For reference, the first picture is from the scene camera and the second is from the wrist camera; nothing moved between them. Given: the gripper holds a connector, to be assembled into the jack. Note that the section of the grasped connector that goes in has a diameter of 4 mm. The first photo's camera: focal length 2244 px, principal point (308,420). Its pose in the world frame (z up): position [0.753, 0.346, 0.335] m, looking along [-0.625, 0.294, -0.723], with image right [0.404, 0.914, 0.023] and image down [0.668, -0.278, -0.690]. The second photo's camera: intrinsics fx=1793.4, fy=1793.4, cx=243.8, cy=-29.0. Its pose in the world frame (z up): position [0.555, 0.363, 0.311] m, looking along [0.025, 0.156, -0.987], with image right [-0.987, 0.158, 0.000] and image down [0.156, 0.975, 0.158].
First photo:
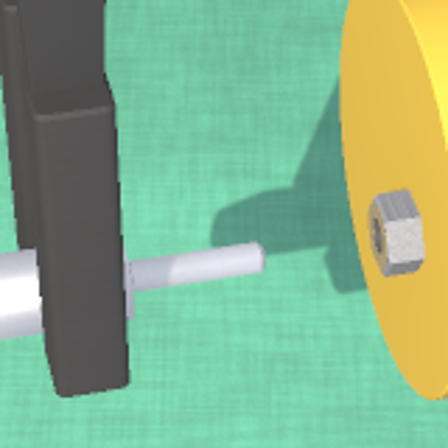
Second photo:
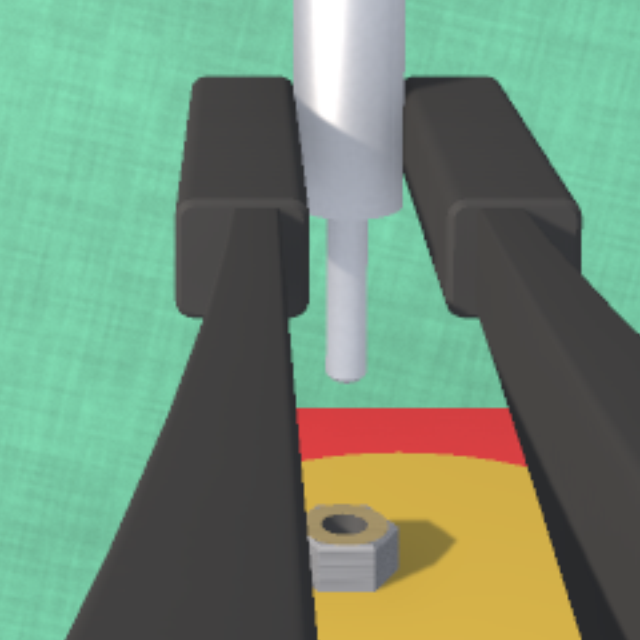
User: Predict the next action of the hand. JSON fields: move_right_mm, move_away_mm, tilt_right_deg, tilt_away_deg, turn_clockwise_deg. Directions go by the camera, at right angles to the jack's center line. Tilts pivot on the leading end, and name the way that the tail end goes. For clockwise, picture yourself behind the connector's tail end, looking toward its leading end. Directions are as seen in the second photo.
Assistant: {"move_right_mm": 0.0, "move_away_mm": -0.3, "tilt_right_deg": 0, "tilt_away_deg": 0, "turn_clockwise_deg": 0}
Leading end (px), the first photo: (263,256)
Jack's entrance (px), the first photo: (378,236)
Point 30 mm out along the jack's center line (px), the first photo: (152,272)
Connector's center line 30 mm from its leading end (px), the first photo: (32,291)
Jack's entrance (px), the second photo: (344,524)
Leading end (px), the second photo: (345,377)
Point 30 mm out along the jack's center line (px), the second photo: (347,237)
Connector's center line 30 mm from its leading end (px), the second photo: (348,84)
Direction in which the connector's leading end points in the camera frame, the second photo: [0.00, 0.99, 0.17]
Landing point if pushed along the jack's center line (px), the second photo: (344,523)
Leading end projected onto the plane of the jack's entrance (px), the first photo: (377,238)
